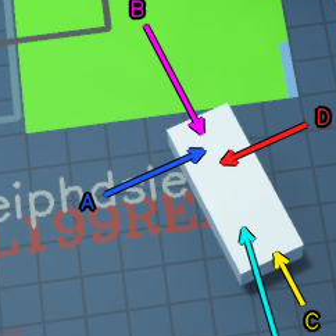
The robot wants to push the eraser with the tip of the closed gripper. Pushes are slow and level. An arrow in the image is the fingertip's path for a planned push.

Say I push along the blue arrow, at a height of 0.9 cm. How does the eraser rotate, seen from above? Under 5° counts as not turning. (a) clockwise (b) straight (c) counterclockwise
a

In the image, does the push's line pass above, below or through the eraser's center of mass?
Above it

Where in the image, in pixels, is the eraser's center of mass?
[234, 193]

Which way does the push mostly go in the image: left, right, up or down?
right
